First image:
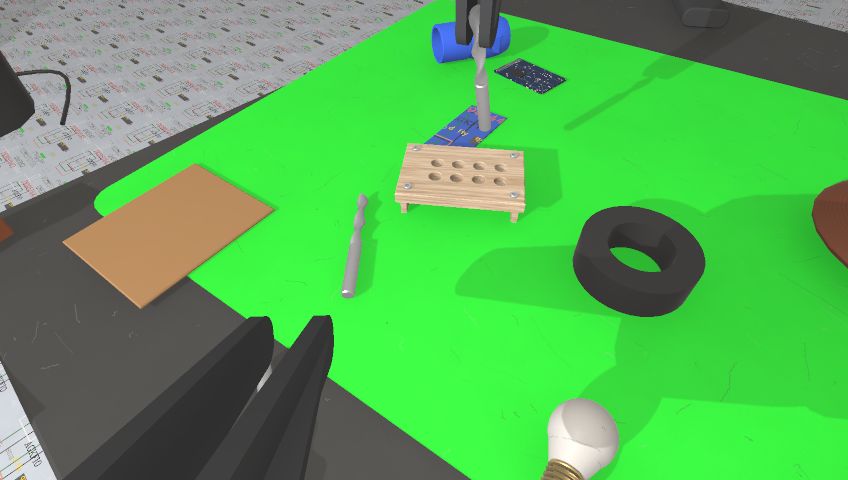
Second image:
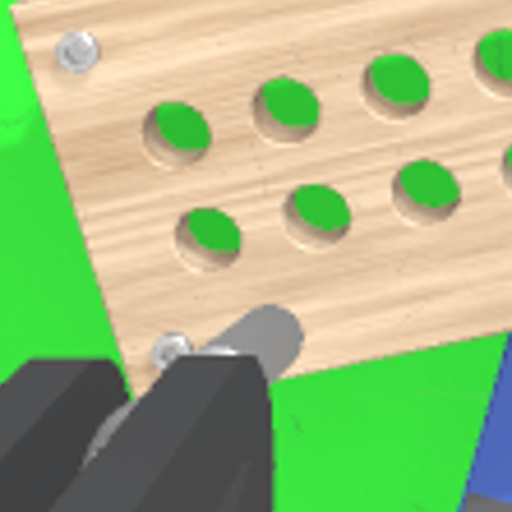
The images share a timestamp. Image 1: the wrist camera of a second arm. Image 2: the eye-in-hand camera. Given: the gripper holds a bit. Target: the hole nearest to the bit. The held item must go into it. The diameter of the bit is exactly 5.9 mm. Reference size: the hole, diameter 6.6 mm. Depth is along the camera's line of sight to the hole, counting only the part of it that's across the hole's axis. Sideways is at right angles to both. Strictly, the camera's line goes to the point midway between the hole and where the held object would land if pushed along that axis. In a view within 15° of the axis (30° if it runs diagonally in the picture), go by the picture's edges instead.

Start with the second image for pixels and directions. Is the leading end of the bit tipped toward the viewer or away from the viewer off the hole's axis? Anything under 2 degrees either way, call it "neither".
away
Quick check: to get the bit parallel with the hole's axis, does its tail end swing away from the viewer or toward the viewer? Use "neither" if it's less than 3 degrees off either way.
away
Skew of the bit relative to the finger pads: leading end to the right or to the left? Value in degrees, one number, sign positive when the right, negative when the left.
-5
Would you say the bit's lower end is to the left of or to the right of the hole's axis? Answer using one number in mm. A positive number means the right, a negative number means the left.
+1.9
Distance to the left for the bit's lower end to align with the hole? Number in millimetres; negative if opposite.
+1.9
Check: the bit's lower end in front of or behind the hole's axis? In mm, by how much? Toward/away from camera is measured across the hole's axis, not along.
3.2 mm behind
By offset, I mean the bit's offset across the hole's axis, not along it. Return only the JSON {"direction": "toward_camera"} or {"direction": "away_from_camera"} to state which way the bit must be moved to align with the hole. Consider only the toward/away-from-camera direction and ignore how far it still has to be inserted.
{"direction": "toward_camera"}
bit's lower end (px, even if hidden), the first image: (485, 127)
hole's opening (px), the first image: (479, 165)
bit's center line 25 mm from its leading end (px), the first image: (481, 88)
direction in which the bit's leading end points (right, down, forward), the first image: [0.17, 0.49, 0.86]
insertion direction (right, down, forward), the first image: [0.01, 0.68, 0.73]
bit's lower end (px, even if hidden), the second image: (270, 337)
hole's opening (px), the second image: (315, 218)
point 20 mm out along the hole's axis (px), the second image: (269, 295)
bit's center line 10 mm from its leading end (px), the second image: (252, 352)
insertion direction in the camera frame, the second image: [0.00, -0.25, 0.97]
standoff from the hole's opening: 20.7 mm
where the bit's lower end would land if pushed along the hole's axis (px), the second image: (317, 253)
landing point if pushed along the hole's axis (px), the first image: (481, 161)
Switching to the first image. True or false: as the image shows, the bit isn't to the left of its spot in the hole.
True
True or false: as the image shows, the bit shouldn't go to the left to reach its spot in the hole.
False
